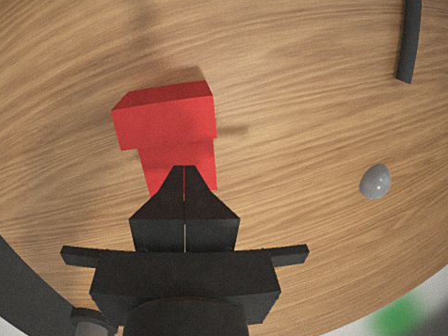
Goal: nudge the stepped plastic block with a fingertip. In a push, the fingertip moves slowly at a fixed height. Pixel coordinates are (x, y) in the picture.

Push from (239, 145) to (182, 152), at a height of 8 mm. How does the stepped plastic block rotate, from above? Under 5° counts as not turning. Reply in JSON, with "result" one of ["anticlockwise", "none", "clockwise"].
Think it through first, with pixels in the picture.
In the picture, it goes mostly left.
The center of mass is at (171, 131). Projected to the push's height, it's at (172, 126).
The push's line passes below the center of mass.
Pushing left, below the center of mass, turns it clockwise.
Answer: {"result": "clockwise"}
